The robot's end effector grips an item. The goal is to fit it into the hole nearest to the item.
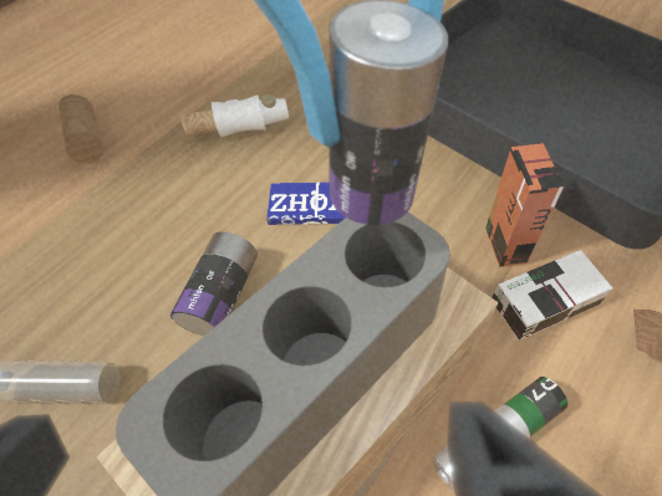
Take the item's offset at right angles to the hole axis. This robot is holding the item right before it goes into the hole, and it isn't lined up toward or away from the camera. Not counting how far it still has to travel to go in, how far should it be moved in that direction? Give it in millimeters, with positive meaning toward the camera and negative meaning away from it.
+6.9 mm
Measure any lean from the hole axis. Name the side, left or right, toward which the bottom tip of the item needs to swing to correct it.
right
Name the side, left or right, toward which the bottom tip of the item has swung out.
left
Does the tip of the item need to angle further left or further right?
Further right
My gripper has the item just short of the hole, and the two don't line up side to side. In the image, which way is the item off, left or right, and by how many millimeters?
Left, 4.5 mm
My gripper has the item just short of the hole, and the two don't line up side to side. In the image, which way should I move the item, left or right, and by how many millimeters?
Right, 4.5 mm
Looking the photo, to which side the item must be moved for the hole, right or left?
Right
